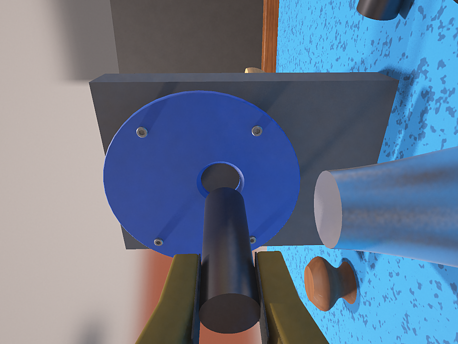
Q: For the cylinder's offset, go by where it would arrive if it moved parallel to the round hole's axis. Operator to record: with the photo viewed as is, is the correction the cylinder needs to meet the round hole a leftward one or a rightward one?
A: Leftward
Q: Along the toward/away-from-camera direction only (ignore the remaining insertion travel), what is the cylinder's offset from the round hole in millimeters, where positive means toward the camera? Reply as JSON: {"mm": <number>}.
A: {"mm": -6}
